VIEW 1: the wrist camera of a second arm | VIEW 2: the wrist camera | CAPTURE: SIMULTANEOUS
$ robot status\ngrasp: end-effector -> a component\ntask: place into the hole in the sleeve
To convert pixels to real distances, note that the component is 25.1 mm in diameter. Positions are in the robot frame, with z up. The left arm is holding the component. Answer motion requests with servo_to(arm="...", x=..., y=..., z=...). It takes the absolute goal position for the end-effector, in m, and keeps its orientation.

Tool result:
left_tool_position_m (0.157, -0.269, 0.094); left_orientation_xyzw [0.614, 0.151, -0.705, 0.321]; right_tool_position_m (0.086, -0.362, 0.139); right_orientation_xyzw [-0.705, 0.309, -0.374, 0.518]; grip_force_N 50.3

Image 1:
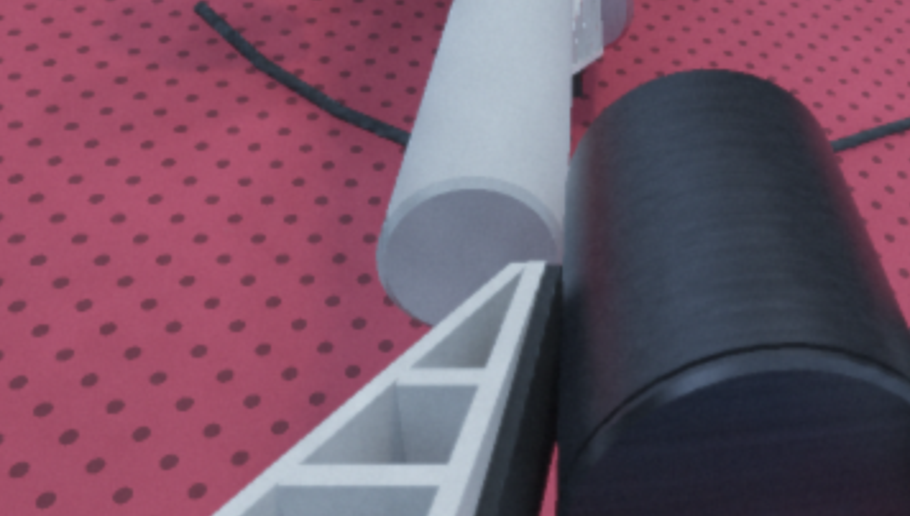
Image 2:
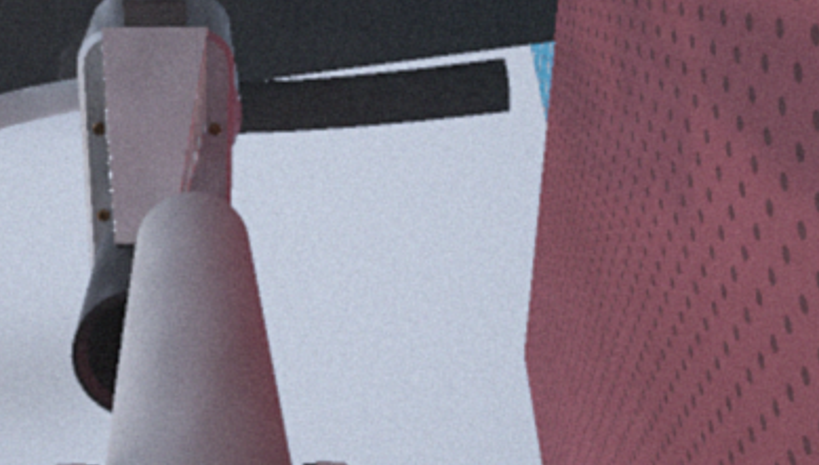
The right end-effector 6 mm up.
servo_to(arm="right", x=0.086, y=-0.362, z=0.145)
